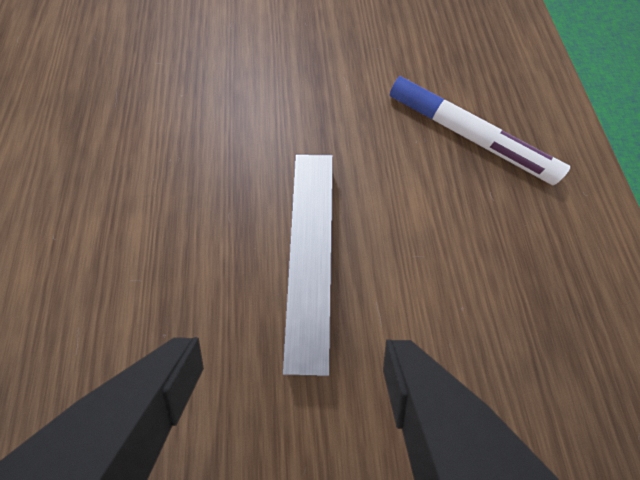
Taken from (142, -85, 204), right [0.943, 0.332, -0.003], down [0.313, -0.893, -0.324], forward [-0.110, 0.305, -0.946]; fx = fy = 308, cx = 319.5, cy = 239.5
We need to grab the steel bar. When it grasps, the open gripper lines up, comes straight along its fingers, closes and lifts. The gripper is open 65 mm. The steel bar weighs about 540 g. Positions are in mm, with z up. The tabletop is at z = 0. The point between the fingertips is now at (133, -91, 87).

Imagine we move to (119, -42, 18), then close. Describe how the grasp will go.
It's held firmly, and lifts cleanly.

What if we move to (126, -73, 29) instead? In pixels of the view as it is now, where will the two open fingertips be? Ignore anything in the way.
(243, 313) and (360, 314)

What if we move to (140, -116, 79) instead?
(196, 429) and (379, 431)

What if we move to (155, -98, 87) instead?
(249, 394) and (439, 397)

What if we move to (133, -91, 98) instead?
(190, 353) and (390, 355)

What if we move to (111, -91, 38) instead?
(196, 334) and (322, 336)

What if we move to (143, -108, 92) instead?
(199, 416) and (402, 418)
